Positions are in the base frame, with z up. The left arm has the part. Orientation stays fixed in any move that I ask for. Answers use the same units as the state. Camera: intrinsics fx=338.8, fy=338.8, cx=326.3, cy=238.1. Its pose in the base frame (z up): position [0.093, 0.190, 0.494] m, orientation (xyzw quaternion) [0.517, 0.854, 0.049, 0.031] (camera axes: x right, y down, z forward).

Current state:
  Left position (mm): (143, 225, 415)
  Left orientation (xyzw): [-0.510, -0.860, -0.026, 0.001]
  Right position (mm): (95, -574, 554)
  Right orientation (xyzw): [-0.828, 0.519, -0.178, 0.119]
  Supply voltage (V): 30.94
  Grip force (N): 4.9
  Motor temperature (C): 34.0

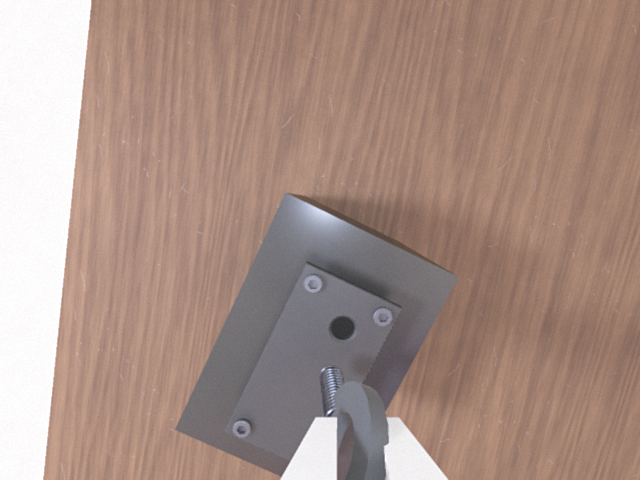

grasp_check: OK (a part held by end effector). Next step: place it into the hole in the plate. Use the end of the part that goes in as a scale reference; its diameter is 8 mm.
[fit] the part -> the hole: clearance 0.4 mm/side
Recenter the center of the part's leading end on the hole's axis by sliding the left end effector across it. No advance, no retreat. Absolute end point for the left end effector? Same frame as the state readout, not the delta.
(131, 224, 415)
